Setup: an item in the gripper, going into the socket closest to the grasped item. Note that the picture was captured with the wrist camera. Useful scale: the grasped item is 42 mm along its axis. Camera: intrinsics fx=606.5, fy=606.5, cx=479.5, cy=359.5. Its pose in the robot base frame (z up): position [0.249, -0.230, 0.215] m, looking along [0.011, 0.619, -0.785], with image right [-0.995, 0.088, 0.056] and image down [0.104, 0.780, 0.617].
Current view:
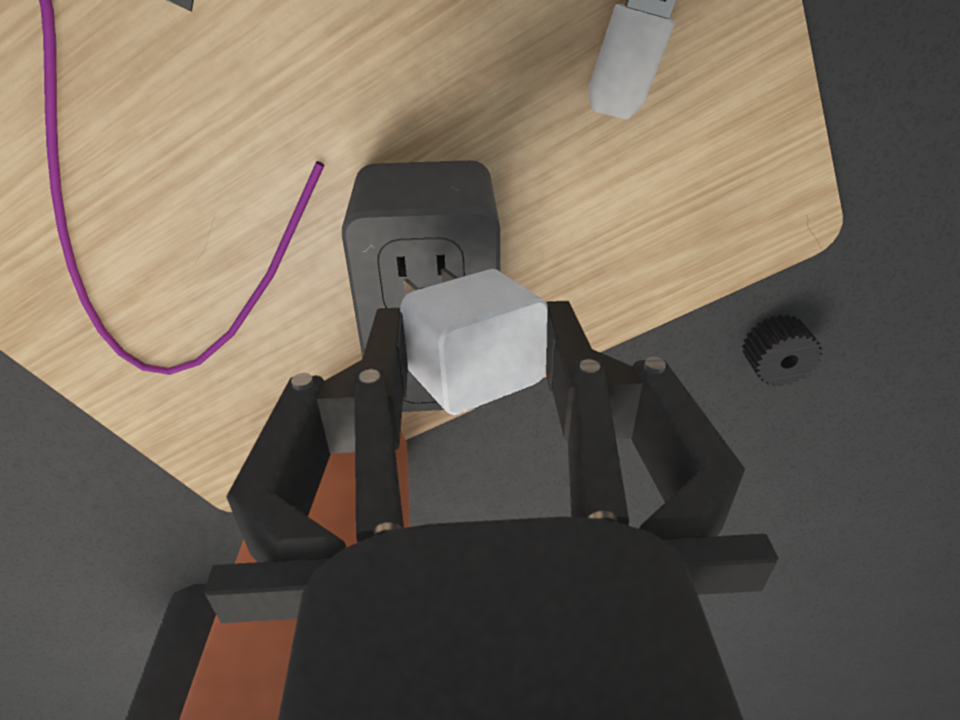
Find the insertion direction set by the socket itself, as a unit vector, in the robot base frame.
[0.00, 0.00, -1.00]
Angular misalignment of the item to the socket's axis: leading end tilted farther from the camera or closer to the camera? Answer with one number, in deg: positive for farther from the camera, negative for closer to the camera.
+9
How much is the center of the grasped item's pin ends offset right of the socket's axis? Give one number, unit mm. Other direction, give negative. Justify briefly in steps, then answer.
Leading end at (426, 298), socket at (422, 279)
Gap along the axis ≈ 13.6 mm
Pushed straight in, it lands at (427, 275)
Its miss has a component of 4.5 px right
Scale that way ≈ 3.07 px/mm
Offset = 4.5 / 3.07 = 1.5 mm
=> +1.5
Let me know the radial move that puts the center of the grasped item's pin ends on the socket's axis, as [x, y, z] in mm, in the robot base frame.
[1.7, 1.3, 0.0]
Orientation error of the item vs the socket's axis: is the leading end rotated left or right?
left
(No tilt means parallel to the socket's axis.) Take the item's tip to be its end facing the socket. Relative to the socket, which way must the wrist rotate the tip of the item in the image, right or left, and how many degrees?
Right, 27 degrees
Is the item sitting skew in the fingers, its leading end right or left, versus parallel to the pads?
left
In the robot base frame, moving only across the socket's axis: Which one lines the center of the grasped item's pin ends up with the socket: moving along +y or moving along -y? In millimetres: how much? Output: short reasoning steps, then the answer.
Move right ≈ -1.5 mm, along [-0.99, 0.17, 0.00]
Move farther from the camera ≈ 1.6 mm, along [0.17, 0.99, 0.00]
y: -1.5 × 0.17 + 1.6 × 0.99 = 1.3 mm
=> +y, 1.3 mm
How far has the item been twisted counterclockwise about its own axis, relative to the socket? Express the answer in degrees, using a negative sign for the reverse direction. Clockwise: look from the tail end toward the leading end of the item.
0
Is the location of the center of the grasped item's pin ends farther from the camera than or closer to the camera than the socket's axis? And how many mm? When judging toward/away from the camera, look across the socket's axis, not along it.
closer, 1.6 mm
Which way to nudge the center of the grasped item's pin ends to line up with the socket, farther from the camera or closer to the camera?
farther
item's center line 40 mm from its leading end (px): (494, 355)
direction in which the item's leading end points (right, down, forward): [-0.51, -0.45, 0.74]
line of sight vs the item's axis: 35°
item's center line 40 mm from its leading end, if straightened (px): (424, 381)
